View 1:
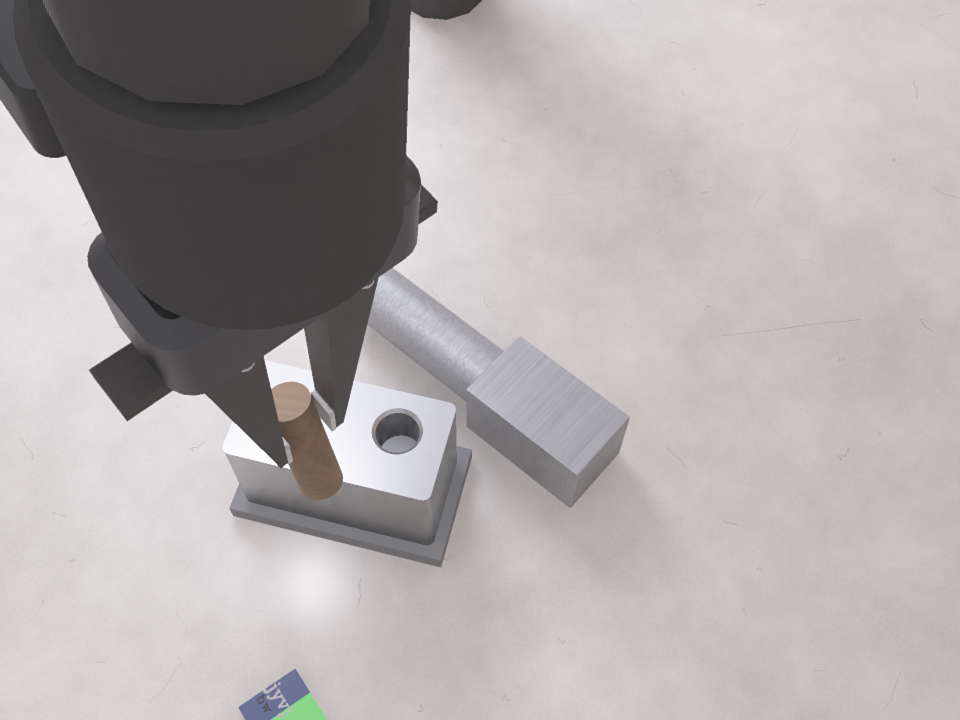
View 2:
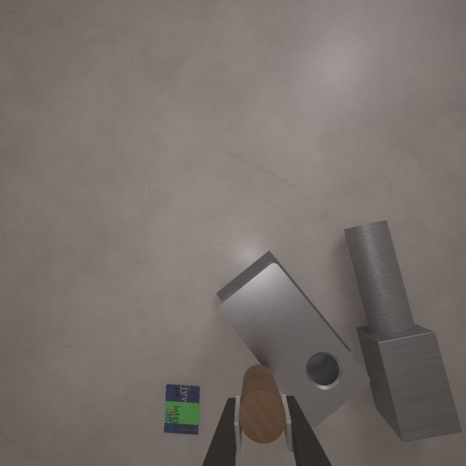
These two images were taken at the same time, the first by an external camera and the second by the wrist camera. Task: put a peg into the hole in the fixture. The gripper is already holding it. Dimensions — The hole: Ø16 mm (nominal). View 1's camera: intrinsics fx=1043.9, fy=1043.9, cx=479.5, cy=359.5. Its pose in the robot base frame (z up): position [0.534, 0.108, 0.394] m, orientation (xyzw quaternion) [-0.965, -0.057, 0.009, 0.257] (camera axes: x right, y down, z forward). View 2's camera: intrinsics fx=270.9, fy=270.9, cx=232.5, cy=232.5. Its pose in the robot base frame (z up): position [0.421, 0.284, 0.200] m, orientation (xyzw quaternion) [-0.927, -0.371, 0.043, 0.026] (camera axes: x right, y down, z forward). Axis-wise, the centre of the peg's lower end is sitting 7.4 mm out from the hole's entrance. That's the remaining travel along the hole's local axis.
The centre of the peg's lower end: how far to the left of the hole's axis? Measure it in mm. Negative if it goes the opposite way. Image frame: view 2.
33
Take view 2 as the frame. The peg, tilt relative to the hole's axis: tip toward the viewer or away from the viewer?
away
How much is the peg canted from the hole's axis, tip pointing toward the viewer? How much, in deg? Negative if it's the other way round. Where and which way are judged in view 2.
-11
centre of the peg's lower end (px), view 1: [321, 480]
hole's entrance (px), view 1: [397, 431]
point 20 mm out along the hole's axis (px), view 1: [393, 405]
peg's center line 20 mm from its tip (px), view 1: [306, 448]
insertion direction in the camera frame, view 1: [-0.01, 0.50, 0.87]
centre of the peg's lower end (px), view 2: [258, 381]
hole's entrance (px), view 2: [324, 370]
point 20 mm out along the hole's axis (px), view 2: [336, 390]
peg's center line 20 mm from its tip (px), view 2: [260, 393]
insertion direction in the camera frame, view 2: [0.06, 0.08, 0.99]
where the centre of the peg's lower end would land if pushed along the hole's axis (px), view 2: [258, 375]
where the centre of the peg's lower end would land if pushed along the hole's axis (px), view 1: [323, 489]
